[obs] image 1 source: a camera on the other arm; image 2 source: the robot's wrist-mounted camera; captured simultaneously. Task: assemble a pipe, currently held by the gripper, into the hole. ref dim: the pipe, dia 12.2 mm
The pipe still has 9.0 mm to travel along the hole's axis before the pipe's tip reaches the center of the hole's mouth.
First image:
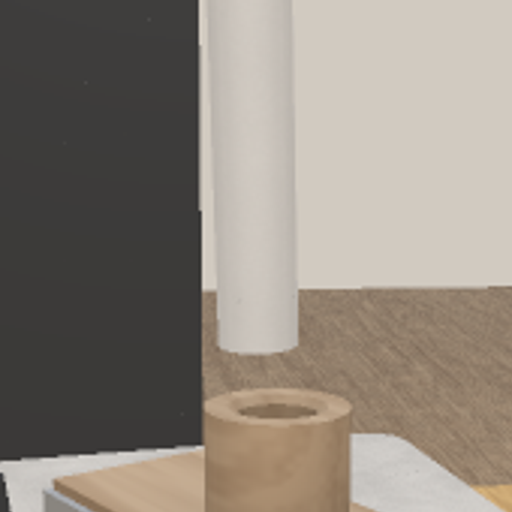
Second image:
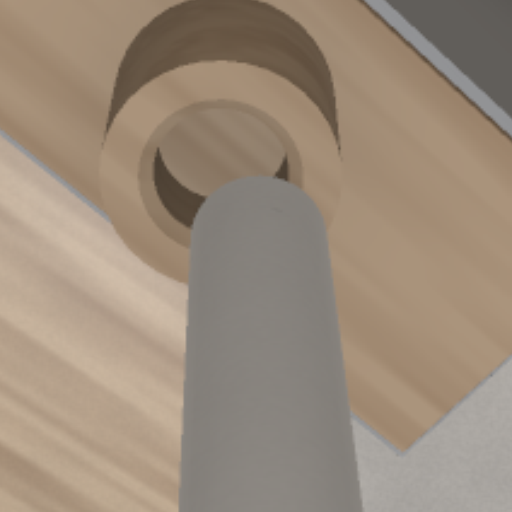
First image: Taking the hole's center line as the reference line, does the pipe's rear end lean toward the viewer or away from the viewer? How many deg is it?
Toward, 2°
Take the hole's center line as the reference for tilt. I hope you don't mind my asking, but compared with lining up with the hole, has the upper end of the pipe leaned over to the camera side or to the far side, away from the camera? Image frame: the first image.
Camera side
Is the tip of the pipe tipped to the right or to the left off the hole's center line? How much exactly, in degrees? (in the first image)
Right, 2°
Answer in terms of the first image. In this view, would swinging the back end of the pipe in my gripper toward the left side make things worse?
Yes
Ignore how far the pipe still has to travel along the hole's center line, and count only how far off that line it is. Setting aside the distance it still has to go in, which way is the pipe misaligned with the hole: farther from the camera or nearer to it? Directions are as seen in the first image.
Farther
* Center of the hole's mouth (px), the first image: (278, 405)
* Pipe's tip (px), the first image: (258, 344)
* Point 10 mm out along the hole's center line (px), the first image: (278, 341)
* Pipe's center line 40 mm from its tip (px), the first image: (251, 74)
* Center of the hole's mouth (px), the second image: (220, 179)
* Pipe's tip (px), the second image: (258, 241)
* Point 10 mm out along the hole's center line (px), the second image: (218, 223)
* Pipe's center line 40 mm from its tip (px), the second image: (268, 455)
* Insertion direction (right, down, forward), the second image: [0.00, -0.55, 0.84]
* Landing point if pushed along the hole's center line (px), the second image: (258, 200)
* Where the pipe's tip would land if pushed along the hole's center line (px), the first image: (258, 401)
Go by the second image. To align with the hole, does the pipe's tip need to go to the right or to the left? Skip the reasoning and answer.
Left
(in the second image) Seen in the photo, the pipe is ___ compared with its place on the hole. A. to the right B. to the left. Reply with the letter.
A
